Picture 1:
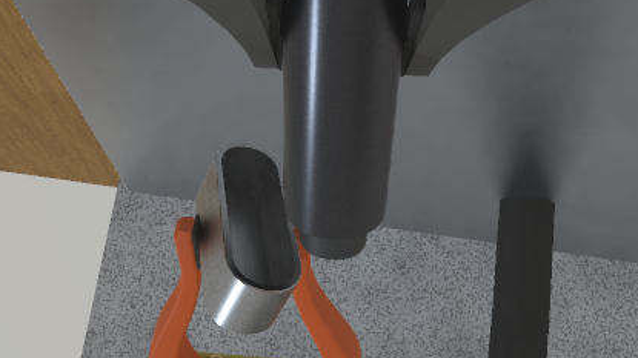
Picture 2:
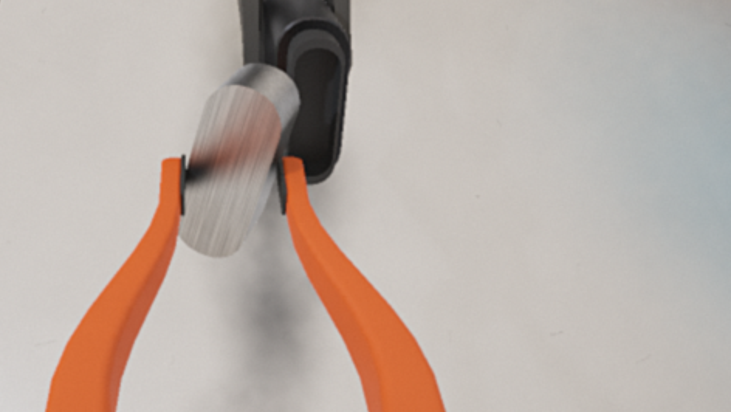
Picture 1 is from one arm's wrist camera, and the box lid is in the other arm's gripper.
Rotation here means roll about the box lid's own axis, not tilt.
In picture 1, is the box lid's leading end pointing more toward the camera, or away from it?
Toward
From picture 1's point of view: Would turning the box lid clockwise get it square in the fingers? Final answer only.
Yes
